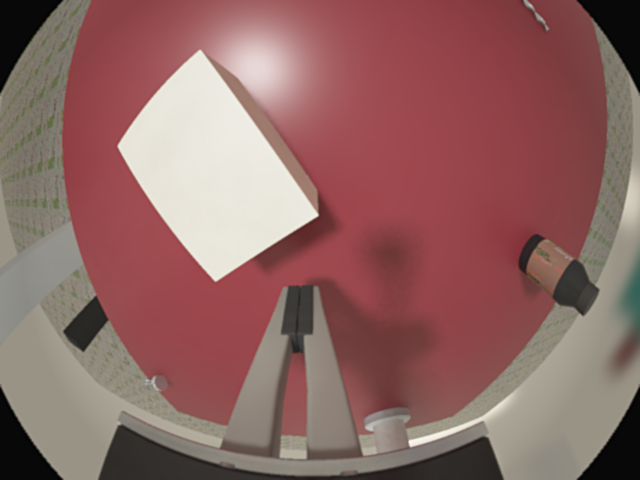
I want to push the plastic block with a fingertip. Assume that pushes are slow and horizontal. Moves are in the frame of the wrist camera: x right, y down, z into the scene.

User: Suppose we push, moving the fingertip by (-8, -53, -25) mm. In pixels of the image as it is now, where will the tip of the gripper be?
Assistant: (281, 198)

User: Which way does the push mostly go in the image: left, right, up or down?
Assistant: up

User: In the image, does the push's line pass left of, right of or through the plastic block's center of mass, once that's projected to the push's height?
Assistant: Right of it

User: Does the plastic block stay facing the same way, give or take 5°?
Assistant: No.

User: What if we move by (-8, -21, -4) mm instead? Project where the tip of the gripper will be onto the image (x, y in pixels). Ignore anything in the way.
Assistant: (286, 260)

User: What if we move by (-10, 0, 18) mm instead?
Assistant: (288, 288)

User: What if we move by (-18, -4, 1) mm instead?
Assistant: (272, 288)

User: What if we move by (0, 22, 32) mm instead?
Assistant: (305, 312)

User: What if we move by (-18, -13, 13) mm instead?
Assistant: (276, 270)

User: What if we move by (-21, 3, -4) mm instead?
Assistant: (266, 300)
